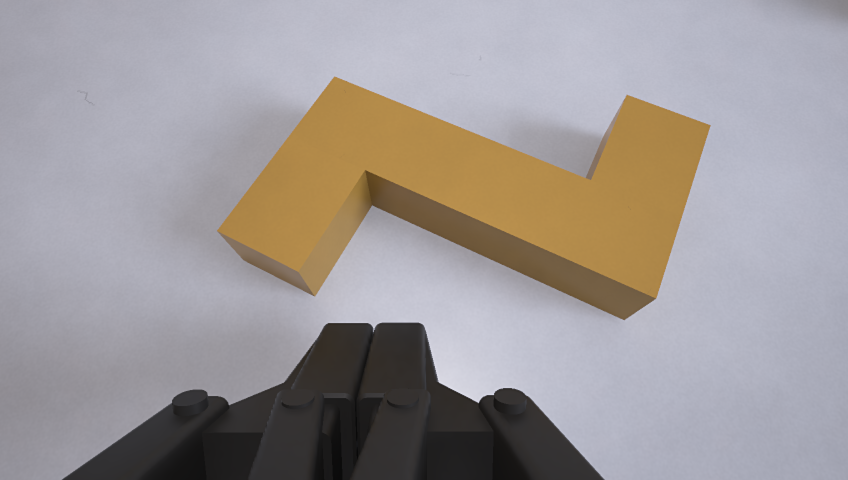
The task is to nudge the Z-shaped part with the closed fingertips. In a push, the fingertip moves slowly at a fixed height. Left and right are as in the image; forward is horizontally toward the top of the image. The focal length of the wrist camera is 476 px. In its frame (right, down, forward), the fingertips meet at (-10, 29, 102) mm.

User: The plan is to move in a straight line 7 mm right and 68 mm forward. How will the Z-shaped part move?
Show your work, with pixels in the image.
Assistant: The push goes from (375, 374) to (410, 119).
In the image, it goes mostly up.
The center of mass is at (473, 193). Projected to the push's height, it's at (475, 186).
The push's line passes left of the center of mass.
Pushing up, left of the center of mass, turns it clockwise.
Answer: It slides, and turns clockwise by about 30° (seen from above).
